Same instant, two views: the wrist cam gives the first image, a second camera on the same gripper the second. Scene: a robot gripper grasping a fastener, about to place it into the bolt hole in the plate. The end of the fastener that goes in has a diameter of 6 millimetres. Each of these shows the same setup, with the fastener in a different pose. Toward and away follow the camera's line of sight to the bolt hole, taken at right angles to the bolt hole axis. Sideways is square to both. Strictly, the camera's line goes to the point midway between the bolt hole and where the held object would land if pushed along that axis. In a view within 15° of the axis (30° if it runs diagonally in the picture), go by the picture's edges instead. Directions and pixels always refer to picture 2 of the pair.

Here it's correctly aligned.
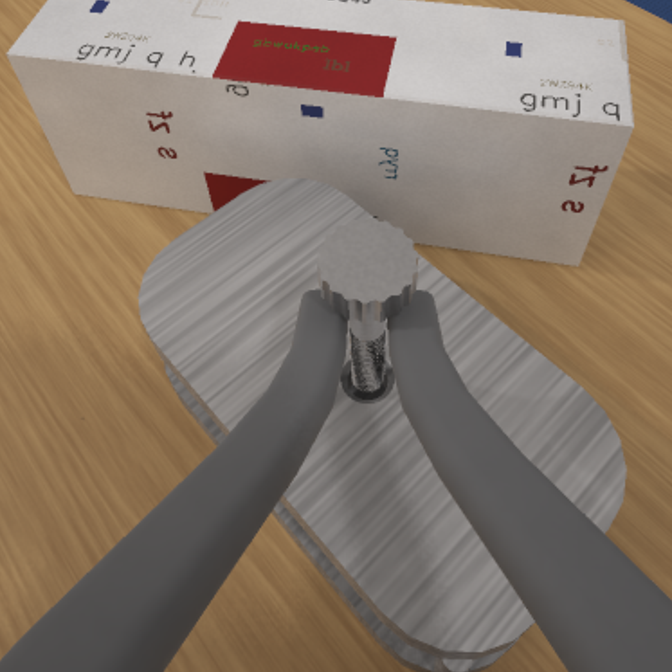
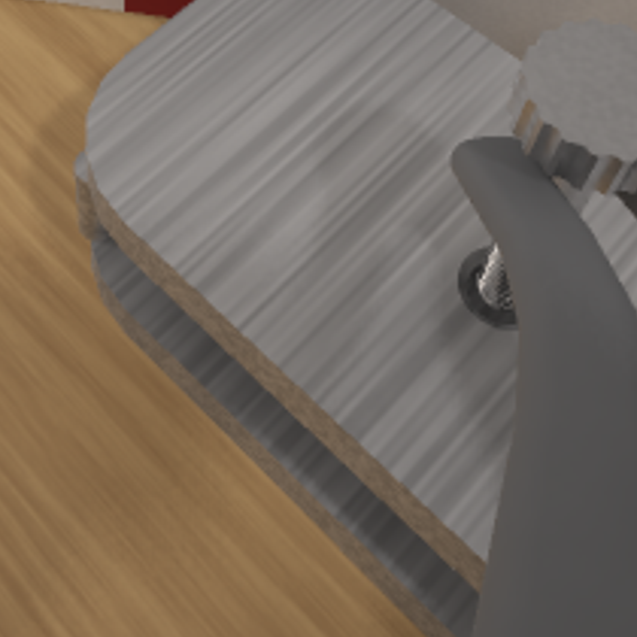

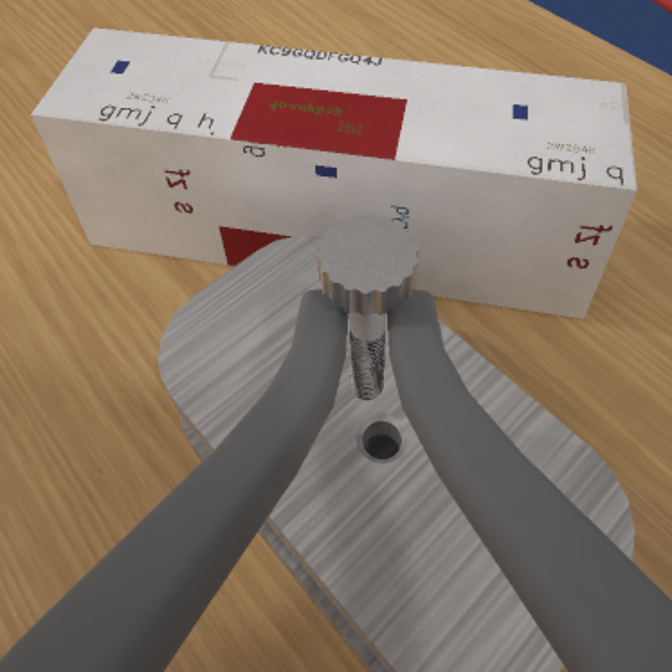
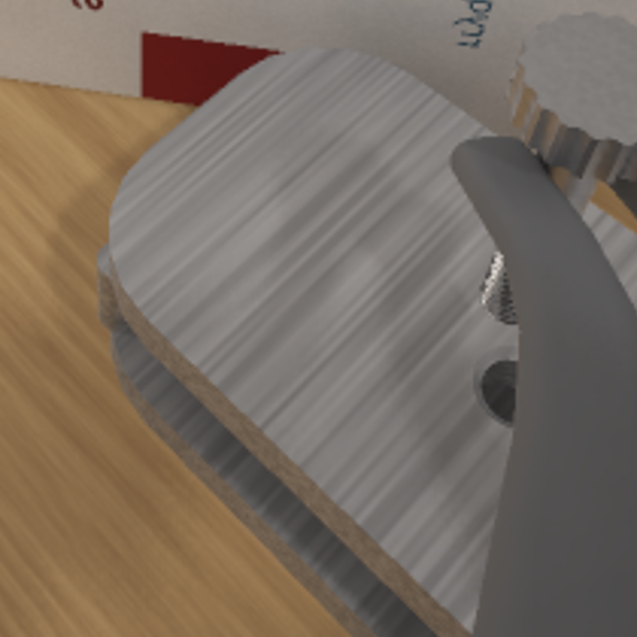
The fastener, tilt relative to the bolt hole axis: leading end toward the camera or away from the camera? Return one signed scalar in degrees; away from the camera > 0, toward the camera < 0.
-2

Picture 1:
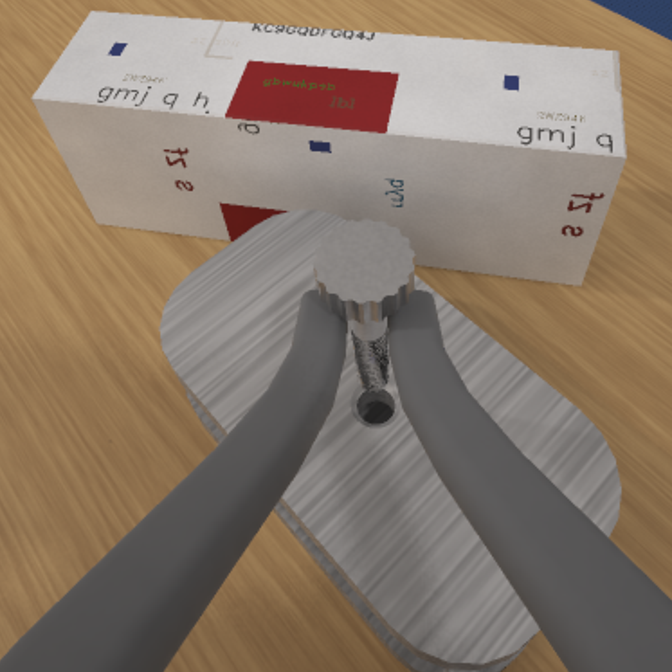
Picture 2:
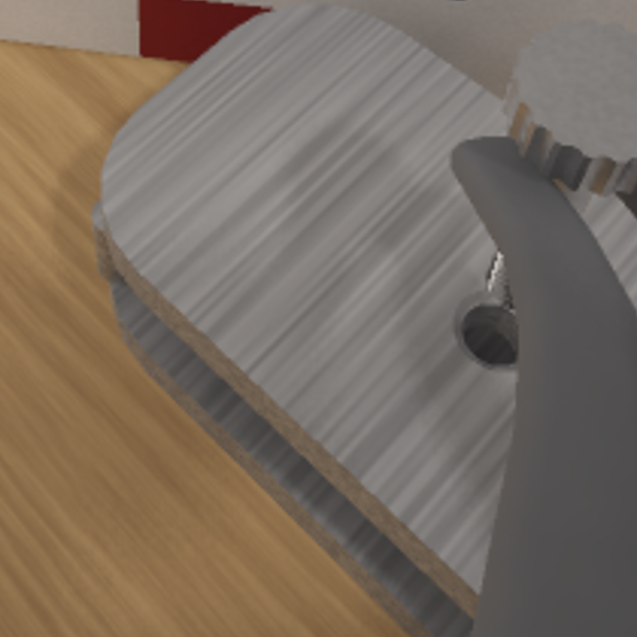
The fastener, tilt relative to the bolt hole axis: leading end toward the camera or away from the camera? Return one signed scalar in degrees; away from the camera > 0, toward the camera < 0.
0

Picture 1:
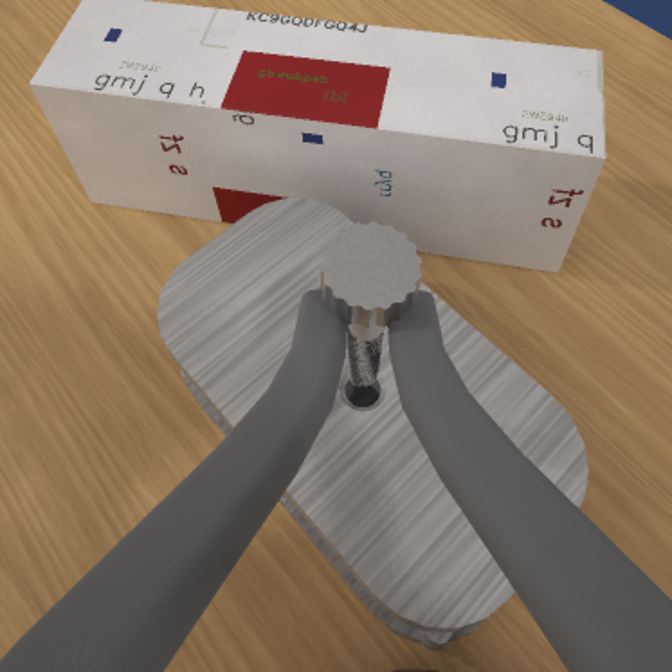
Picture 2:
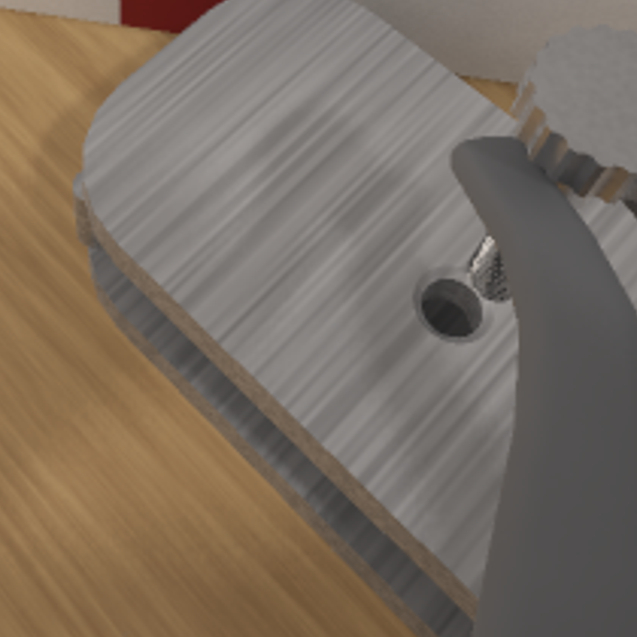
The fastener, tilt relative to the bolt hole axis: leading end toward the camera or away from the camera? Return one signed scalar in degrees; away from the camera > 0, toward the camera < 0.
-2
